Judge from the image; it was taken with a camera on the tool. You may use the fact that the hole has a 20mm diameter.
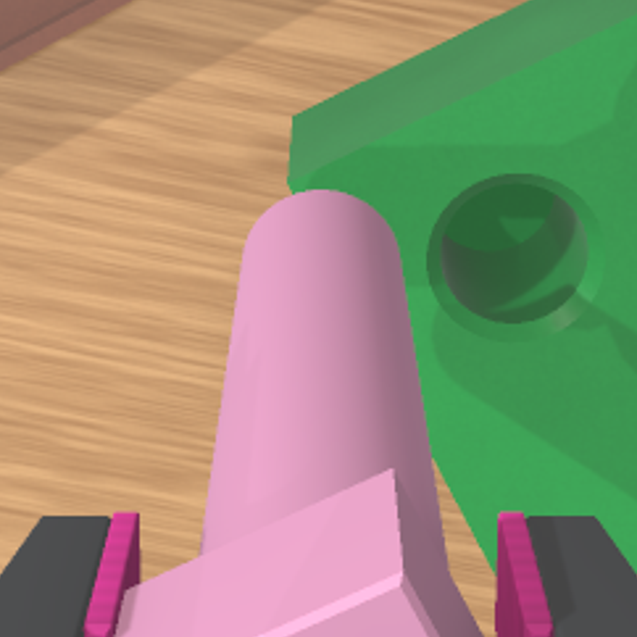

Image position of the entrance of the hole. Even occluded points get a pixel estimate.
(516, 259)
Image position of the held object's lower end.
(321, 265)
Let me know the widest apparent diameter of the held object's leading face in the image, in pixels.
158
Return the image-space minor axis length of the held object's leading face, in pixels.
149
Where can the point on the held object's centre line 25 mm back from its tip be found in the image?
(321, 346)
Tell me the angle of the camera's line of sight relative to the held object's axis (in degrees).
19.5
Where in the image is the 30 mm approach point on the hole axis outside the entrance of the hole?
(548, 346)
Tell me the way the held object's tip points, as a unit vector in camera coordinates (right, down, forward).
[0.00, -0.24, 0.97]
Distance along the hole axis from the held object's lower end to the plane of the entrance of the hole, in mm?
19.9 mm
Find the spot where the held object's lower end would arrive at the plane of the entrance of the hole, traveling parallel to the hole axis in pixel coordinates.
(321, 215)
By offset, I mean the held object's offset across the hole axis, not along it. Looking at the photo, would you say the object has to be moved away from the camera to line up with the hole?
Yes
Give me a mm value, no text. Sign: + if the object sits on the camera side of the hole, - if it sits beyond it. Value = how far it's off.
11.0
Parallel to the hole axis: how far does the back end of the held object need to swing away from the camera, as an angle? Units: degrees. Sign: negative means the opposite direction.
0.0
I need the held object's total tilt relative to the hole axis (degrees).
0.2
